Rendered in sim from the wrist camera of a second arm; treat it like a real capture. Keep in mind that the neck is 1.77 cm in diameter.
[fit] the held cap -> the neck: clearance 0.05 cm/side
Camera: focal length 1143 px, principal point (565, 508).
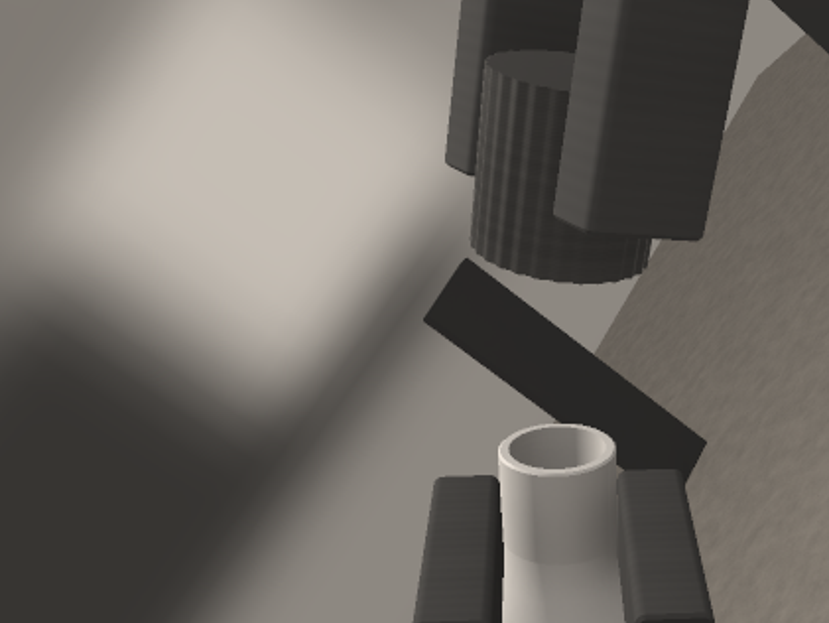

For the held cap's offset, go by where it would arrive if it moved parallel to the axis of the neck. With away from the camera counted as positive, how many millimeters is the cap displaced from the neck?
-5 mm

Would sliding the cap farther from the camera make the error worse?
No

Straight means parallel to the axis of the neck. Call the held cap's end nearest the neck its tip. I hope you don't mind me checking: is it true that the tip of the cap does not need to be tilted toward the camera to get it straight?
No

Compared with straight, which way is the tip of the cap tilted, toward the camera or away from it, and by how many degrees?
Away from the camera, 3.3°

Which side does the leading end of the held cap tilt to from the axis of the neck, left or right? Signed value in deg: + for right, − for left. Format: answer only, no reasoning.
-8.6

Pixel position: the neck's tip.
(557, 447)

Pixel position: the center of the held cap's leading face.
(559, 250)

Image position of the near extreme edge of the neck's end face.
(557, 474)

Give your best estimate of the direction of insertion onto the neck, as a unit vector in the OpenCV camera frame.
[0.03, 0.88, 0.48]

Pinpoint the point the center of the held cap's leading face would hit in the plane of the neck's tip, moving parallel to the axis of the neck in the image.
(566, 461)

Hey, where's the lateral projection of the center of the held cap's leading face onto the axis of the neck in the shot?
(550, 240)
